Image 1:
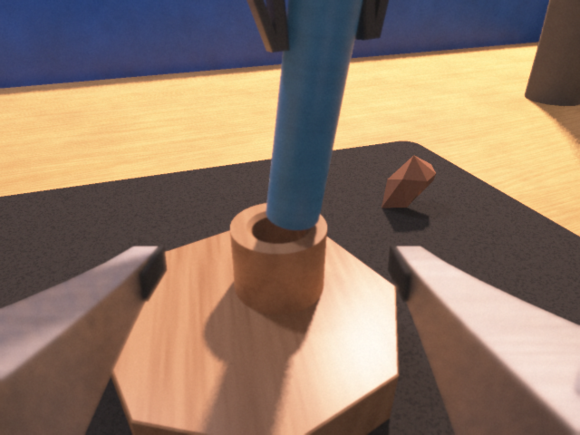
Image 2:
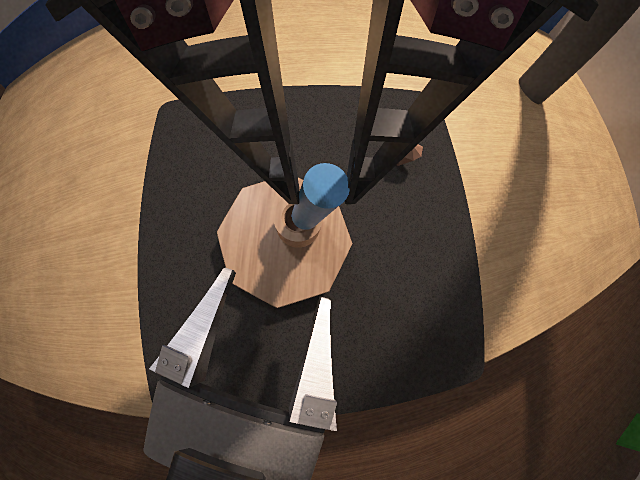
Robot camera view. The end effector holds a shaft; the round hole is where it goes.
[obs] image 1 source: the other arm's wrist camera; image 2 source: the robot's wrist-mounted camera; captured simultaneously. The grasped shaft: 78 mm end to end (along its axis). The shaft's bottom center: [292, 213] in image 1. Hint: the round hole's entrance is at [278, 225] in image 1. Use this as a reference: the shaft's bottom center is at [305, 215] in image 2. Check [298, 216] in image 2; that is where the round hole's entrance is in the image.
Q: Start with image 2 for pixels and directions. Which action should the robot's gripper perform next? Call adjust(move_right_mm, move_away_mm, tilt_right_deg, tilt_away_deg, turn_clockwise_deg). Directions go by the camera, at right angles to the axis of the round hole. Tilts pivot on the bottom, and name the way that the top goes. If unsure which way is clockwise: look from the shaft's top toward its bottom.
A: adjust(-5.3, 0.1, -5, 6, 0)
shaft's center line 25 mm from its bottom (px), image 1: [302, 152]
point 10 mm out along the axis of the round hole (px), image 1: [278, 201]
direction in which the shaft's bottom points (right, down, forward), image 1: [-0.12, 0.81, 0.58]
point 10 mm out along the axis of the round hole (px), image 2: [298, 213]
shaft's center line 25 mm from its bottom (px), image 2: [310, 209]
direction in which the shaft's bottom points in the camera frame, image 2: [-0.17, 0.10, 0.98]
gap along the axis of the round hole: 4.3 mm
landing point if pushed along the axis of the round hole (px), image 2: [305, 217]
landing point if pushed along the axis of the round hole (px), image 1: [292, 223]
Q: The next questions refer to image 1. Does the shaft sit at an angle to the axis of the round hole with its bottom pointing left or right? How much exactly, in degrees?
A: 6.5° left
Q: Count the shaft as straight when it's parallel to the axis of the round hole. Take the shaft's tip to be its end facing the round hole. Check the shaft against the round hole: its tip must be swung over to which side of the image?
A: Right
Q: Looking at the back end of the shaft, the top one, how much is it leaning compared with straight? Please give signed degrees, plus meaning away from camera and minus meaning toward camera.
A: -4.8°
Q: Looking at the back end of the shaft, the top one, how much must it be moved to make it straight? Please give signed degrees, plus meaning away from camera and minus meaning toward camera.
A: +4.8°
